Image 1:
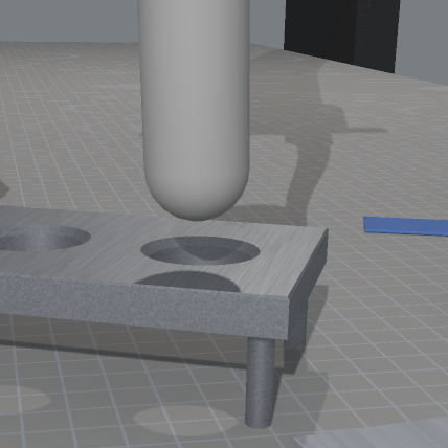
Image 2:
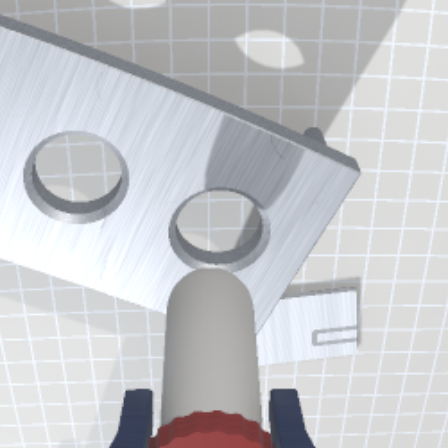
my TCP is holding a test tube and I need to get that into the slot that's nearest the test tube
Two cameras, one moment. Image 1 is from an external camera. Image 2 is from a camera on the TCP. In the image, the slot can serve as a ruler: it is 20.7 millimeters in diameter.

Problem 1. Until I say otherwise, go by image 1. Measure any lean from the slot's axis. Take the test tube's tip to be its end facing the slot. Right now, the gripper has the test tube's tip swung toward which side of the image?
Right

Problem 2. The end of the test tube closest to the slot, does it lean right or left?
It leans right.

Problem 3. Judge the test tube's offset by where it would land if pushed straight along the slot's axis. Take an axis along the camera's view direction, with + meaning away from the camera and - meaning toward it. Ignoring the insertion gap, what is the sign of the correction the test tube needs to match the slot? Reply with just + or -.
+

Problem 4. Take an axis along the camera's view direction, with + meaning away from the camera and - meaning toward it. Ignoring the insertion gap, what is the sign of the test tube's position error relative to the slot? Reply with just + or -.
-
